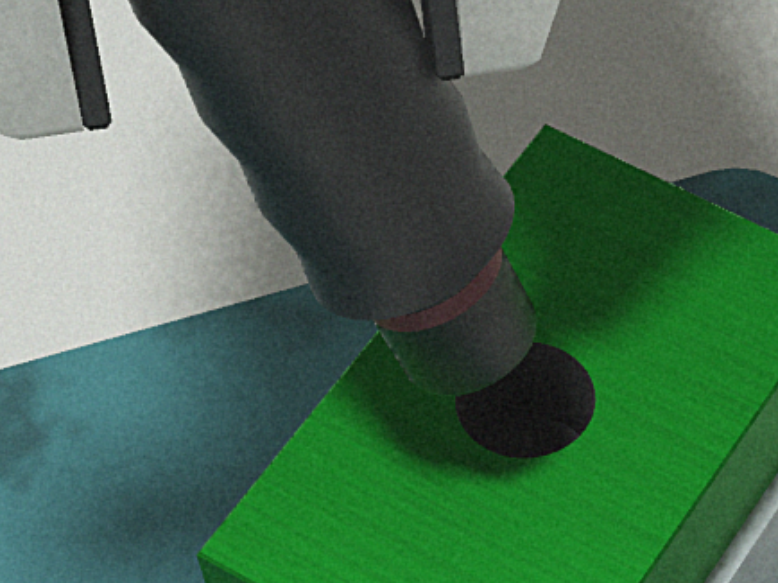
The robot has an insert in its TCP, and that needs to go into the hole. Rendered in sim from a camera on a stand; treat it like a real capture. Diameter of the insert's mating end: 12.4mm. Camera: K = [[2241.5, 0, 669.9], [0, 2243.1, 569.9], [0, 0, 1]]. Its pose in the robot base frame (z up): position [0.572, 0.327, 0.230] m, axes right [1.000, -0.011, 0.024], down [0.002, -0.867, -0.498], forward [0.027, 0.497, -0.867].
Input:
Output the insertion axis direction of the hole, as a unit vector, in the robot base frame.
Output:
[0.00, 0.00, -1.00]
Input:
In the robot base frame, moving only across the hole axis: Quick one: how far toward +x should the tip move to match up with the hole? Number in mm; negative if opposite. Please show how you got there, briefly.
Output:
Move to the right ≈ 4.3 mm, along [1.00, 0.09, 0.00]
Move further from the camera ≈ 4.4 mm, along [-0.09, 1.00, 0.00]
x: 4.3 × 1.0 + 4.4 × -0.09 = 3.9 mm
Final answer: +3.9
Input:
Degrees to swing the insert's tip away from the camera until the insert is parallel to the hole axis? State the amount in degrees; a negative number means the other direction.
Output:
+13
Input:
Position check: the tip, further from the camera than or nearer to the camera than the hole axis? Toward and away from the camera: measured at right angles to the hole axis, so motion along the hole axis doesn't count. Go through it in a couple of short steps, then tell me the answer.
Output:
Tip at [472, 344], hole at [525, 399]
Gap along the axis ≈ 15.2 mm
Pushed straight in, it lands at [481, 442]
Its miss has a component of 40.0 px nearer to the camera
Scale that way ≈ 9.05 px/mm
Offset = 40.0 / 9.05 = 4.4 mm
Final answer: nearer
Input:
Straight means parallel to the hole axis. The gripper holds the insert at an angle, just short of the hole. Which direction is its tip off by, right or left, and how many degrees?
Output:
Right, 20 degrees
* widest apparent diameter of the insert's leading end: 137 px
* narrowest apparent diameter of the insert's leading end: 85 px
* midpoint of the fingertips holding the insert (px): [274, 97]
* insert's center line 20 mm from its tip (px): [372, 172]
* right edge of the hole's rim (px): [595, 394]
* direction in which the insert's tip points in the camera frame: [0.34, 0.61, 0.72]
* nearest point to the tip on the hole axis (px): [519, 300]
